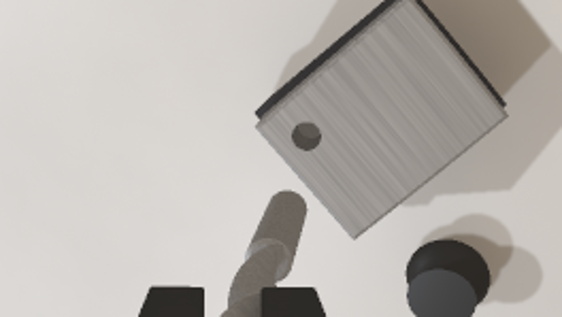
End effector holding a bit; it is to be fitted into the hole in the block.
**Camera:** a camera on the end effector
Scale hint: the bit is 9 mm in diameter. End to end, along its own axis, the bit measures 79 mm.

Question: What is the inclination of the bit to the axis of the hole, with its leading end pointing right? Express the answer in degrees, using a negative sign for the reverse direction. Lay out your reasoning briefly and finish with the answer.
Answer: Leading end at (287, 208)
50 mm back along its center line: (256, 293)
If it were straight, that would be at (256, 295)
The difference has a component of 0.1 px right
At about 5.96 px/mm, that's 0.1 / 5.96 = 0.0 mm
Its rear end leans asin(0.0 / 50) = 0° that way
Answer: 0
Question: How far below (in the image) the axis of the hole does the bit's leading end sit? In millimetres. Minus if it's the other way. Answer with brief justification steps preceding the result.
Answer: Leading end at (287, 208), hole at (306, 136)
Gap along the axis ≈ 69.7 mm
Pushed straight in, it lands at (310, 143)
Its miss has a component of 7.2 px down in the image
Scale that way ≈ 3.09 px/mm
Offset = 7.2 / 3.09 = 2.3 mm
Answer: 2.3
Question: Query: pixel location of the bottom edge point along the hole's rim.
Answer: (306, 150)
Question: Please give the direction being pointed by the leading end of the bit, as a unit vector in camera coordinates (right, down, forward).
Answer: [0.19, -0.22, 0.96]
